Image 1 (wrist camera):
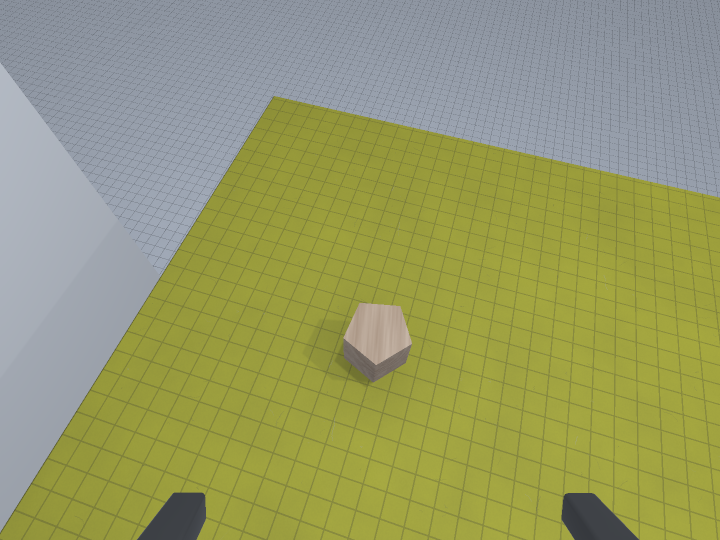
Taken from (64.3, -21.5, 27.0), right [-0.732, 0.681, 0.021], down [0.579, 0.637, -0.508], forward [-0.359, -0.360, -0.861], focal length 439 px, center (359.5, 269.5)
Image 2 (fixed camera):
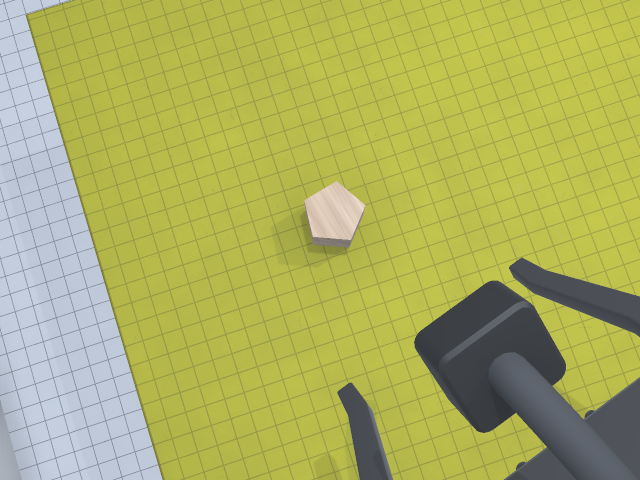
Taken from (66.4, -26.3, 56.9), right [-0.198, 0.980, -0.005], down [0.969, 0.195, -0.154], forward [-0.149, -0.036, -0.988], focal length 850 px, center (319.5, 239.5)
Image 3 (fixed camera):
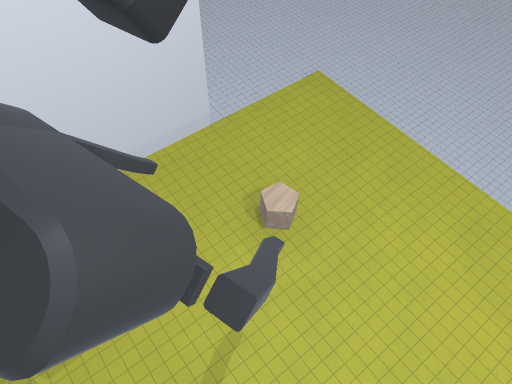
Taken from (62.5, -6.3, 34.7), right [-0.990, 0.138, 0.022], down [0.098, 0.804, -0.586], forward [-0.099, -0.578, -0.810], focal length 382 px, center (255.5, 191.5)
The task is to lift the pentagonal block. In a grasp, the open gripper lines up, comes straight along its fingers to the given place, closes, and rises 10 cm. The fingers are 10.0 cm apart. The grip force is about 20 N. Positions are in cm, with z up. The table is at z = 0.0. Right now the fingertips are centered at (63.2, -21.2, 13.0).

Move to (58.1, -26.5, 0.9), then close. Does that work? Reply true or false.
false
